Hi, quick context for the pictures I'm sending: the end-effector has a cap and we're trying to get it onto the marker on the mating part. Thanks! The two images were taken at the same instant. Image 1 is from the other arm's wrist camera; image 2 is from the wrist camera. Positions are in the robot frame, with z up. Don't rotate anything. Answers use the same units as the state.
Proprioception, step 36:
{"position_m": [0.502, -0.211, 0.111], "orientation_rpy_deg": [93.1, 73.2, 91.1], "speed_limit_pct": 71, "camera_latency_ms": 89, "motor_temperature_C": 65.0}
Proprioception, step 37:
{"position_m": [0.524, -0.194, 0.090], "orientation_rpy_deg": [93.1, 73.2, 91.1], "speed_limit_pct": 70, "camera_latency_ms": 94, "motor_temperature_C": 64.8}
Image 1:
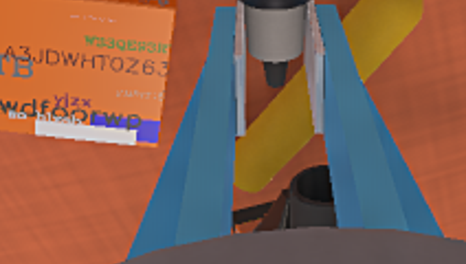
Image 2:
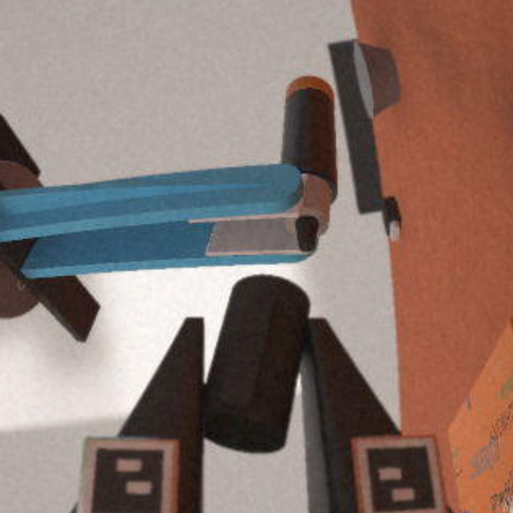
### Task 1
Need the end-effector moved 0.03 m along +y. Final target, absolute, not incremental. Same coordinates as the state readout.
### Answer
[0.524, -0.164, 0.090]
